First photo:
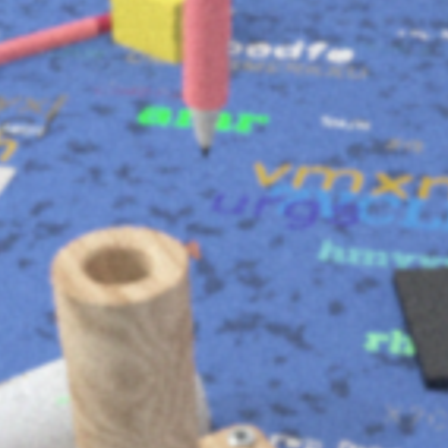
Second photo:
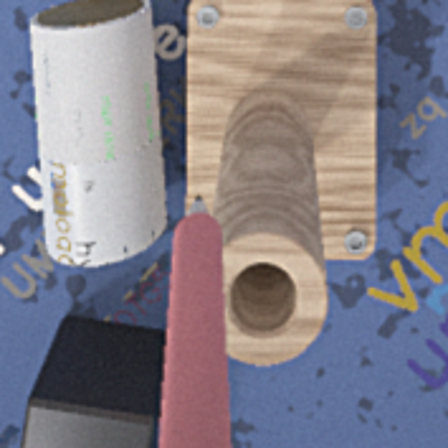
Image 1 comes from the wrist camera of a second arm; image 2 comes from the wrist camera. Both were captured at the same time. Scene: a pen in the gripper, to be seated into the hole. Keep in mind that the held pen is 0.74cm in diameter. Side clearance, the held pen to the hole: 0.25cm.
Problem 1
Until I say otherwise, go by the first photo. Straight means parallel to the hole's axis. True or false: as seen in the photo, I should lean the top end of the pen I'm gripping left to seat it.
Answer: True

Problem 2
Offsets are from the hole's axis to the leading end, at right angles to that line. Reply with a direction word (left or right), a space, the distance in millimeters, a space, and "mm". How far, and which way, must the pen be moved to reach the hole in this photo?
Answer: left 16.2 mm

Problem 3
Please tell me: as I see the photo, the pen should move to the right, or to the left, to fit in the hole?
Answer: To the left

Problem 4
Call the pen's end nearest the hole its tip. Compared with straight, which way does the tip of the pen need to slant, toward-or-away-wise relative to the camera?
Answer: Toward the camera

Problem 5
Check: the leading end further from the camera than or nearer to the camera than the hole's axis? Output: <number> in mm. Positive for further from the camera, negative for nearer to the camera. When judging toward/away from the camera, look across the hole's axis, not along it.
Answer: 19.2

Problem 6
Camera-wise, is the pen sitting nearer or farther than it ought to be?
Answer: farther

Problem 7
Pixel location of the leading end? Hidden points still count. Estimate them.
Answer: (205, 157)

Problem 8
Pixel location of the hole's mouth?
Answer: (120, 262)

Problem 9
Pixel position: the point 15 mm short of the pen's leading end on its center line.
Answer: (206, 82)

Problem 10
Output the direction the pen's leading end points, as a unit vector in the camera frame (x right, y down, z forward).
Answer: [-0.01, 0.71, 0.70]

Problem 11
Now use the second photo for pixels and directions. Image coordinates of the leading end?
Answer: (198, 197)

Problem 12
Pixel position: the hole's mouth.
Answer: (263, 299)

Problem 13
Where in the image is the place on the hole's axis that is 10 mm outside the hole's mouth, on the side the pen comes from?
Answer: (262, 339)

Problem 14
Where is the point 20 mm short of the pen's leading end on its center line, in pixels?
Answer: (197, 269)

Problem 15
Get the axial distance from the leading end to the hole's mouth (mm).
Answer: 8.6 mm

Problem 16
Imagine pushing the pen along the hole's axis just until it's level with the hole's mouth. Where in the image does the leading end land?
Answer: (203, 172)

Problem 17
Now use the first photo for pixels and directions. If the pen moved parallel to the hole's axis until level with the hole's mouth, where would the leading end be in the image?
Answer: (207, 199)
